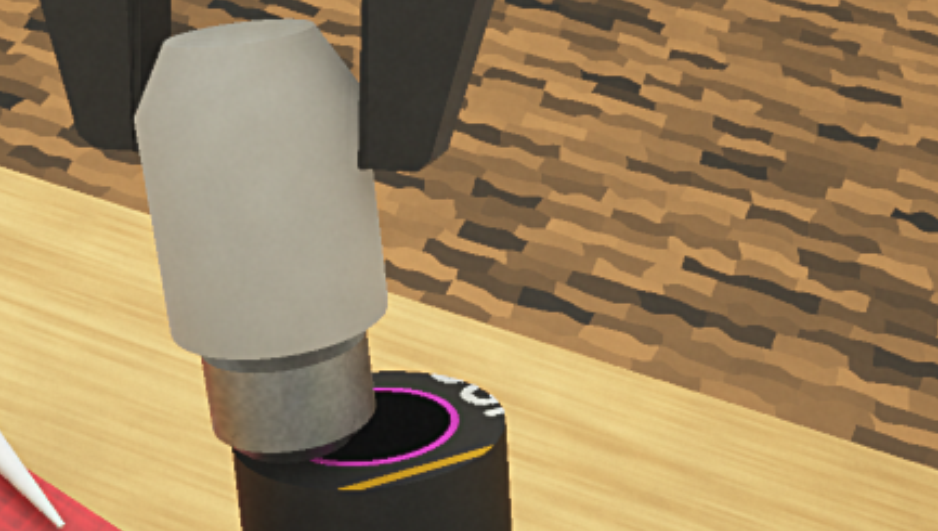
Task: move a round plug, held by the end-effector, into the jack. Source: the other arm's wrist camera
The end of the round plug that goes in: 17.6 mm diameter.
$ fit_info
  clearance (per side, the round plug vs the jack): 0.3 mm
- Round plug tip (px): [297, 435]
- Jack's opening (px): [368, 424]
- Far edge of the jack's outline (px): [363, 391]
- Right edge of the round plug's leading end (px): [353, 427]
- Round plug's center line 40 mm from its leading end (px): [244, 70]
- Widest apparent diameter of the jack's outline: 166 px
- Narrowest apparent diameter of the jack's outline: 70 px
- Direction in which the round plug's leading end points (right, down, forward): [0.11, 0.95, 0.28]
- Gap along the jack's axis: 0.4 mm
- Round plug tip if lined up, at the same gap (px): [367, 420]
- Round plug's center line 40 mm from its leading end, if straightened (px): [259, 67]
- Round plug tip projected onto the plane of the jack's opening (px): [297, 439]

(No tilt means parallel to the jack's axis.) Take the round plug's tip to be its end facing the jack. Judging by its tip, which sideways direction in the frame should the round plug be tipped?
Left

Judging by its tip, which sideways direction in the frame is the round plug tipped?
Right

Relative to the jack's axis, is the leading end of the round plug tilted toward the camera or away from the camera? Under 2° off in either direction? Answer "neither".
neither

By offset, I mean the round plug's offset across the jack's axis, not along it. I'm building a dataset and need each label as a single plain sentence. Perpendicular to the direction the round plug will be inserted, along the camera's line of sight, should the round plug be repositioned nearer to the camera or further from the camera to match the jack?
It should be repositioned further from the camera.
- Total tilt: 3°
